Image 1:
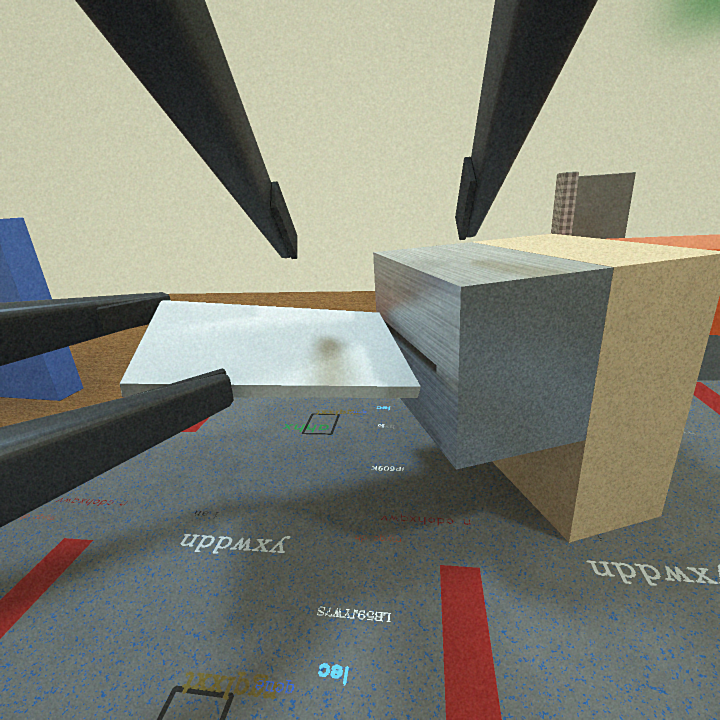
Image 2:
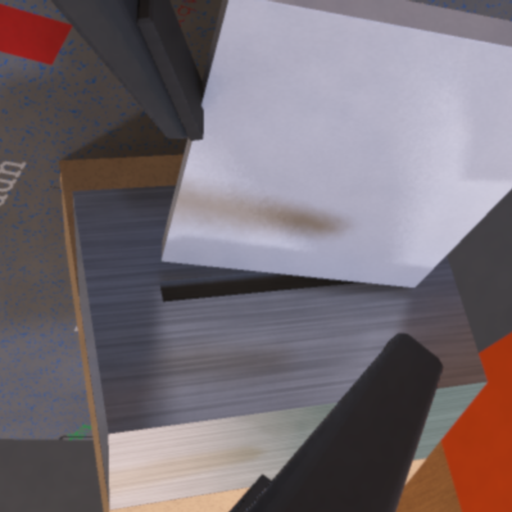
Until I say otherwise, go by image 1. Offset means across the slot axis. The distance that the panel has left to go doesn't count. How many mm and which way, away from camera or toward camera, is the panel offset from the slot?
0.7 mm away from the camera.
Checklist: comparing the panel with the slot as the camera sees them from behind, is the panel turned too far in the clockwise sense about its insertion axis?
Yes
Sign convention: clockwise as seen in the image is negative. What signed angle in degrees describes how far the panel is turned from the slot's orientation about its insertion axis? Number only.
-11.0
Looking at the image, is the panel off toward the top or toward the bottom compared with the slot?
It's off toward the bottom of the image.
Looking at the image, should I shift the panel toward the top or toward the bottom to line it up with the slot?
Shift it toward the top of the image.
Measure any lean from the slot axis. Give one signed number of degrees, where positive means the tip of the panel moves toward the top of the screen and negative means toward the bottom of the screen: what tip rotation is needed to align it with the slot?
10.3
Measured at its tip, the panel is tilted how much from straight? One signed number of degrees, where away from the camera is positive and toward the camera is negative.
+2.4°
